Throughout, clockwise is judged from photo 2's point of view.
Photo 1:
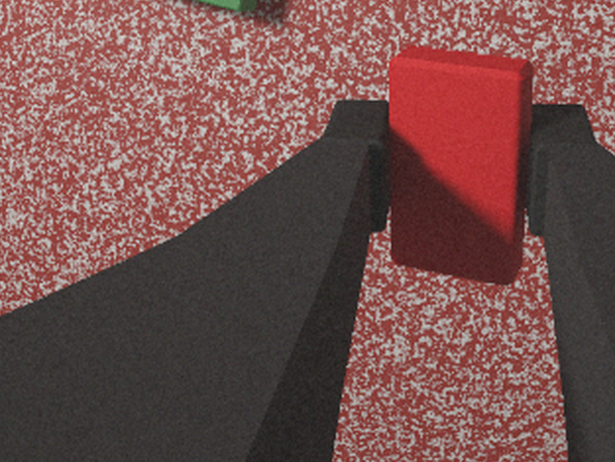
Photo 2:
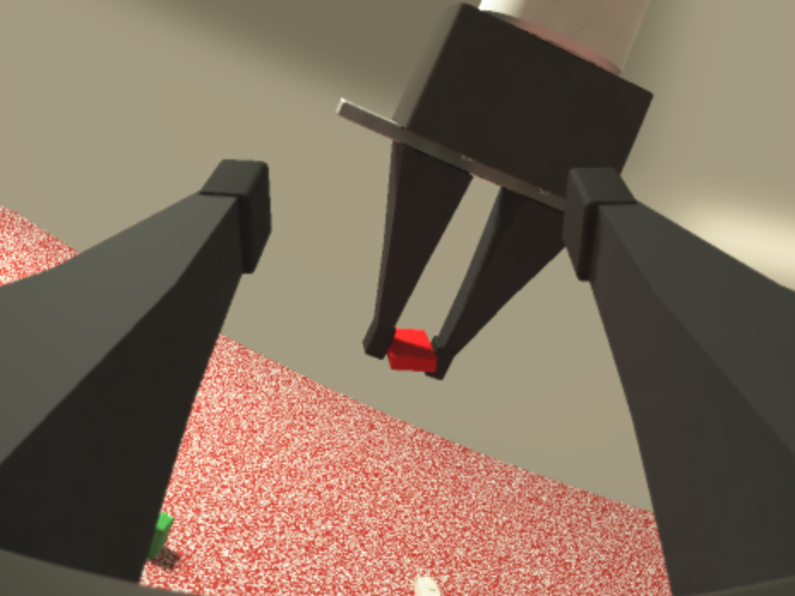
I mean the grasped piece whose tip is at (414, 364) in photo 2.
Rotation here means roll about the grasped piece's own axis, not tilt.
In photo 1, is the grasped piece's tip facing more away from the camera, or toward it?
Away
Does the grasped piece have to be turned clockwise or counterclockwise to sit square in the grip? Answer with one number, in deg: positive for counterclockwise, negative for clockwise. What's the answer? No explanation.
-18
